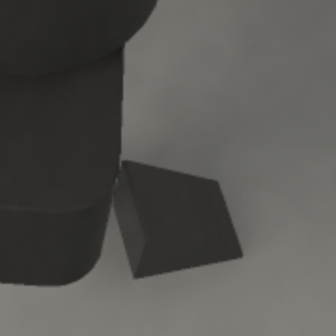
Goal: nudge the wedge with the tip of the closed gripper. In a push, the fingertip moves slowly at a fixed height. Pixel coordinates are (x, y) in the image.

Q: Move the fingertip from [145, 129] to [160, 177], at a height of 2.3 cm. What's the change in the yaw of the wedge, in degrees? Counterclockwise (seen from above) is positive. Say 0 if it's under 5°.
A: 0
